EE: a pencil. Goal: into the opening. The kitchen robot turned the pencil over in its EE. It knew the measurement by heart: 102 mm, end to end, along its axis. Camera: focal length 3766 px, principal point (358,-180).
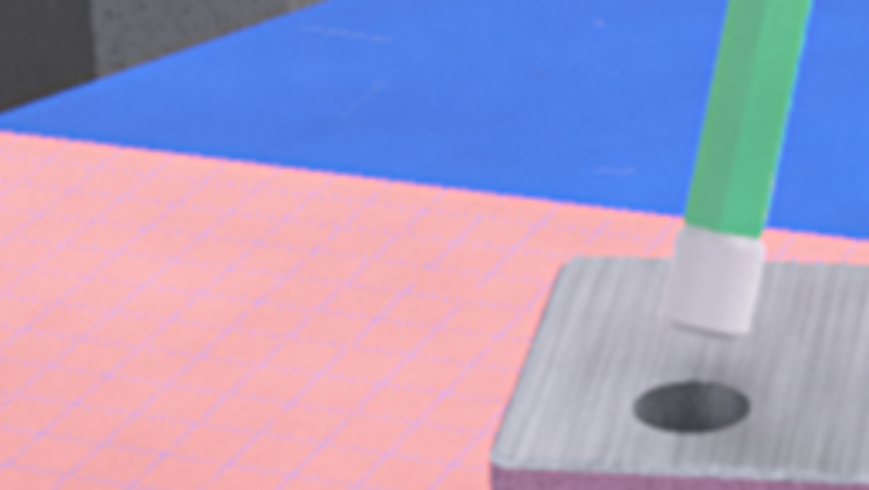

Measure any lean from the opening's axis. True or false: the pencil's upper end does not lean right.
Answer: false
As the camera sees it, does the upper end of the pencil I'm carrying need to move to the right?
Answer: No
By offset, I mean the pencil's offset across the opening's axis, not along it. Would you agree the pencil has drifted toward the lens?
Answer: No
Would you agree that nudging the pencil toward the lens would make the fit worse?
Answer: No
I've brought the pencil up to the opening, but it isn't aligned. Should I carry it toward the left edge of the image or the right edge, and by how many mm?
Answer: The left edge, 1 mm
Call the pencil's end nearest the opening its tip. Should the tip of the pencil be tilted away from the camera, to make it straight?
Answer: Yes
